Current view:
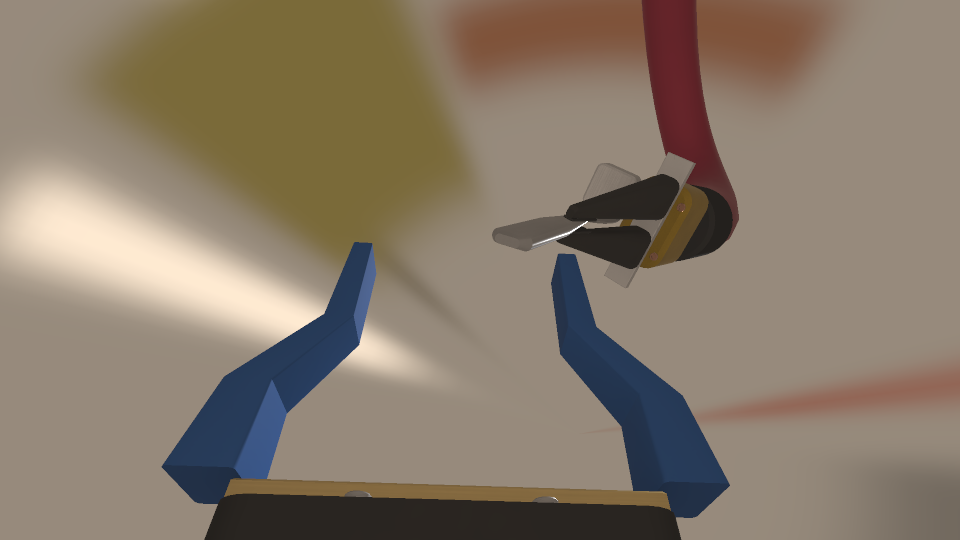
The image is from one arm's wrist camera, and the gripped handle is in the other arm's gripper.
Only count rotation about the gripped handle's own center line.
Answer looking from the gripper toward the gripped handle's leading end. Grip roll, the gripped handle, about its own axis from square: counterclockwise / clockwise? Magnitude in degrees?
Clockwise, 11.7°
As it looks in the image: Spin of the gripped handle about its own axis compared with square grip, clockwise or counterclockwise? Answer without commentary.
Counterclockwise
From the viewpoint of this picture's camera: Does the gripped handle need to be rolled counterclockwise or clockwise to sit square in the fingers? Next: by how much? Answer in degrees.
Clockwise, 11.7°
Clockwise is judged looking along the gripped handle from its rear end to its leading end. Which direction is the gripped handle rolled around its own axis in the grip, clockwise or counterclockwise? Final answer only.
Clockwise
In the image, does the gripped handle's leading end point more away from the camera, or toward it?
Toward
